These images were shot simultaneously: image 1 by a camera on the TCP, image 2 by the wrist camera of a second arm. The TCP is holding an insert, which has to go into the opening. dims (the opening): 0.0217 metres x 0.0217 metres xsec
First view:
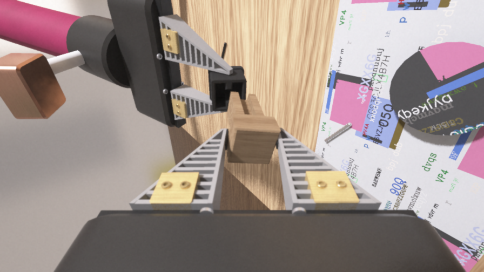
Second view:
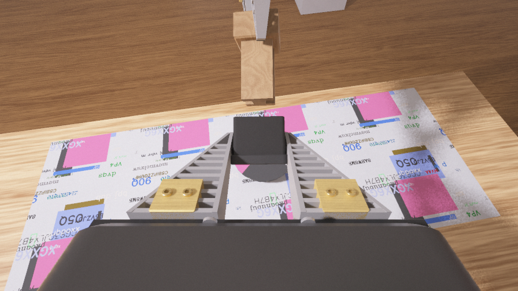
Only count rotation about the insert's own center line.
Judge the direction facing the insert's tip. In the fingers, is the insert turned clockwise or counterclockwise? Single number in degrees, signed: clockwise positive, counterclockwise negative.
-13
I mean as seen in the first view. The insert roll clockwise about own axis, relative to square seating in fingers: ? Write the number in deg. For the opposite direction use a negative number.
13
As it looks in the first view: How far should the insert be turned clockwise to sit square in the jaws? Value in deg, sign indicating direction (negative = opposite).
-13
